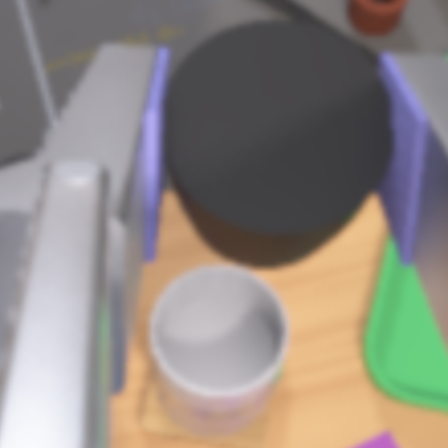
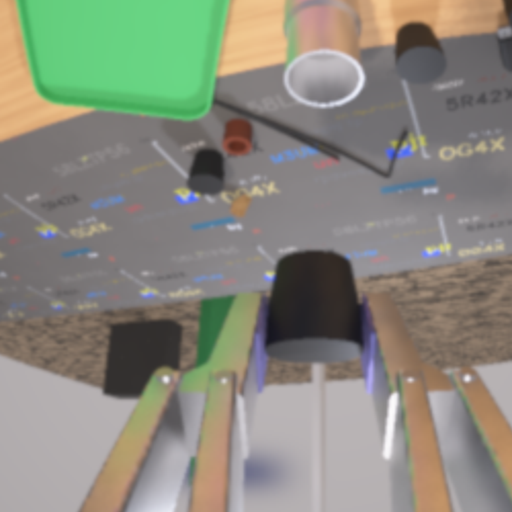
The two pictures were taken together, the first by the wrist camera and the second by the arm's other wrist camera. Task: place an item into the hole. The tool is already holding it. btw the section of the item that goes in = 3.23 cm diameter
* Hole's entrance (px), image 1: (219, 329)
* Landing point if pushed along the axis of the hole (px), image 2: (312, 89)
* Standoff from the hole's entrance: 88 mm
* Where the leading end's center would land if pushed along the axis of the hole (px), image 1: (240, 307)
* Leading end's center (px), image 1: (264, 195)
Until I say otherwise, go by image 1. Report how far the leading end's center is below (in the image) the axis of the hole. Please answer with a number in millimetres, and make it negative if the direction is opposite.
-6
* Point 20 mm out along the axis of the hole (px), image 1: (222, 313)
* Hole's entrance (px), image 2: (324, 79)
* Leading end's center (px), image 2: (313, 266)
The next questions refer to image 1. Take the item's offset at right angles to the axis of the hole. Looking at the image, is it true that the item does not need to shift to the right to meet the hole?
Yes
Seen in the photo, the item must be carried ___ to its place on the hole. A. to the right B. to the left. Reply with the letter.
B
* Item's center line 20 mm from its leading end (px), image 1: (273, 152)
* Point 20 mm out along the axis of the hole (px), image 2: (325, 112)
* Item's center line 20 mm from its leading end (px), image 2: (314, 319)
